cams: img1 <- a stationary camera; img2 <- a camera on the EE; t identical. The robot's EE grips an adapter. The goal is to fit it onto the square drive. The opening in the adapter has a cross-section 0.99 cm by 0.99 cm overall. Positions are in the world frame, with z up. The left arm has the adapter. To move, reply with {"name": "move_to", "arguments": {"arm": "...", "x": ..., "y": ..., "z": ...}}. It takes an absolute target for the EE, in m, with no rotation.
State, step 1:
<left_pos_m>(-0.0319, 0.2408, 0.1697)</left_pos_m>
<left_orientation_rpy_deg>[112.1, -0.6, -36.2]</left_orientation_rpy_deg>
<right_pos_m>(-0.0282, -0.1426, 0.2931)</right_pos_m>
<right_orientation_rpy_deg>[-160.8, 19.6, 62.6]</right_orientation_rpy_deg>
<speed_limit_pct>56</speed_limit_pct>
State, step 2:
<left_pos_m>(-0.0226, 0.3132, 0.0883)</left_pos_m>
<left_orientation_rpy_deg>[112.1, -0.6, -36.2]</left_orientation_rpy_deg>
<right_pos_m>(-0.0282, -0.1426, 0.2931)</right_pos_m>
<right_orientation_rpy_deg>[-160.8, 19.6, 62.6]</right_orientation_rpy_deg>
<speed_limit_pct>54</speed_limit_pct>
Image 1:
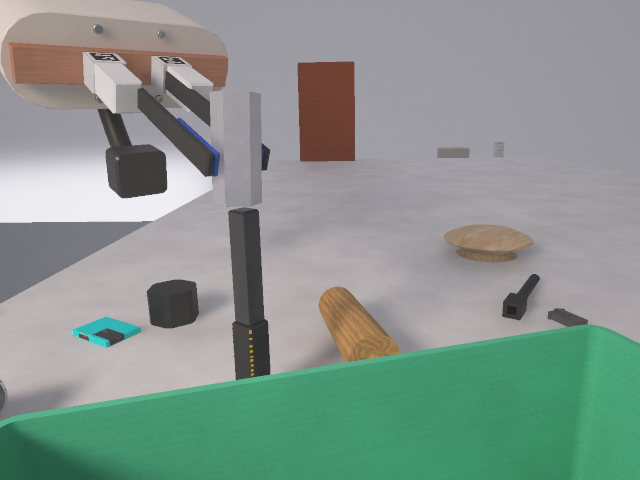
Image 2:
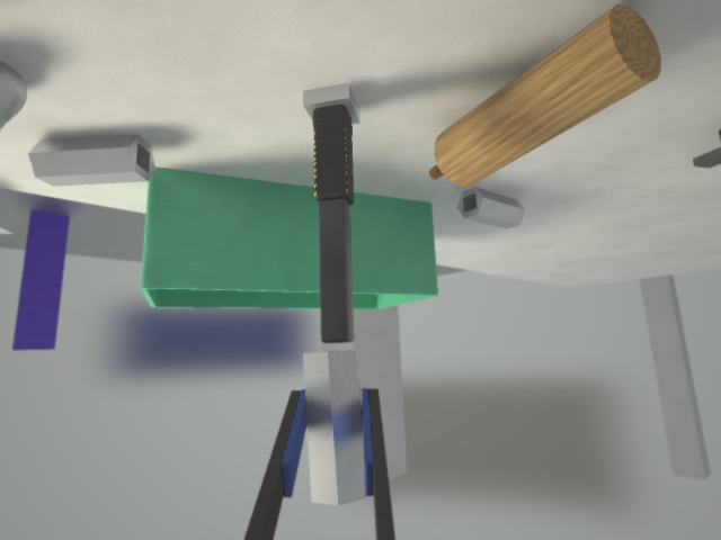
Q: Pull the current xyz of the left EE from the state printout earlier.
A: (-0.0226, 0.3132, 0.0883)
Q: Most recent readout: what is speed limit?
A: 54%
